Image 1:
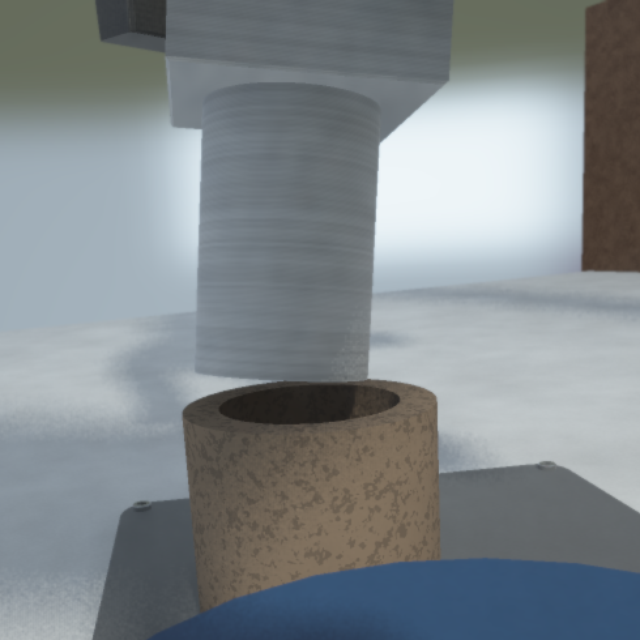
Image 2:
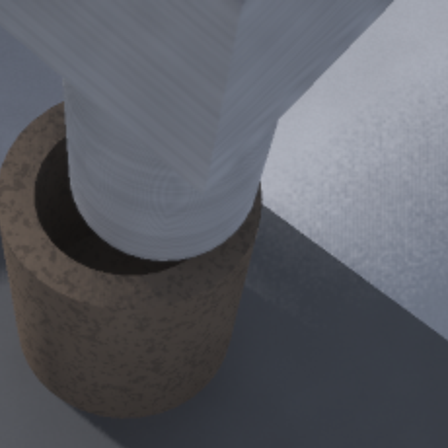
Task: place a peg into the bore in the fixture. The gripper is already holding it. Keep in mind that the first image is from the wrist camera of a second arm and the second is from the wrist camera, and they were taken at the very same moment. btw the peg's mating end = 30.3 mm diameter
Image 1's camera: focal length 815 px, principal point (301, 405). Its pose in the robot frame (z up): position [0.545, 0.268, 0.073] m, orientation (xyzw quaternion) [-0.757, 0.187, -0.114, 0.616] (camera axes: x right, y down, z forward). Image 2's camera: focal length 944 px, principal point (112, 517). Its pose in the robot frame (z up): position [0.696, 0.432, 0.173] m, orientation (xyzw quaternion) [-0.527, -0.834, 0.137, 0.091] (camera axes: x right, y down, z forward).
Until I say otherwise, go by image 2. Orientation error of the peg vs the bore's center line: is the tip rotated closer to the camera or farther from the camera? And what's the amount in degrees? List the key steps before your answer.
Tip at (164, 172)
30 mm back along its center line: (177, 47)
If it were straight, that would be at (177, 16)
The difference has a component of 28.1 px closer to the camera
At about 6.02 px/mm, that's 28.1 / 6.02 = 4.7 mm
Its tail end leans asin(4.7 / 30) = 9° that way, so its tip points farther from the camera
Final answer: 9° farther
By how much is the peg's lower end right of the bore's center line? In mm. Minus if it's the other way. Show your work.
Tip at (164, 172), bore at (129, 193)
Gap along the axis ≈ 4.5 mm
Pushed straight in, it lands at (162, 190)
Its miss has a component of 33.0 px right
Scale that way ≈ 6.09 px/mm
Offset = 33.0 / 6.09 = 5.4 mm
Final answer: 5.4
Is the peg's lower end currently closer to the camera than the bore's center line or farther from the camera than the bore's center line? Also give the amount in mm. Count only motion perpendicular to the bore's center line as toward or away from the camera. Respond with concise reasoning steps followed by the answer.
Image 2: tip at (164, 172), bore at (129, 193)
Image 1: tip at (281, 374), bore at (309, 402)
Let g be the gap along the axis, d the offset away from image 2's camera, and s the offset to the right in image 2
s ≈ 5.4 mm
In image 2 it looks 3.4 mm out along the axis: 0.61 g + 0.79 d - 0.02 s = 3.4
In image 1 it looks 5.1 mm out along the axis: 0.98 g - 0.15 d + 0.15 s = 5.1
Solving: g = 4.5 mm, d = 0.9 mm
Final answer: 0.9 mm farther
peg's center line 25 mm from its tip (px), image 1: (287, 230)
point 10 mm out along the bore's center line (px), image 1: (305, 344)
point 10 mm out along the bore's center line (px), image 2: (130, 151)
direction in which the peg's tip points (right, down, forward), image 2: [-0.01, 0.17, 0.98]
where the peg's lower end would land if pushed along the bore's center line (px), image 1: (283, 400)
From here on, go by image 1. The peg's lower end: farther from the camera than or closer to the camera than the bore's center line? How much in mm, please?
3.1 mm farther
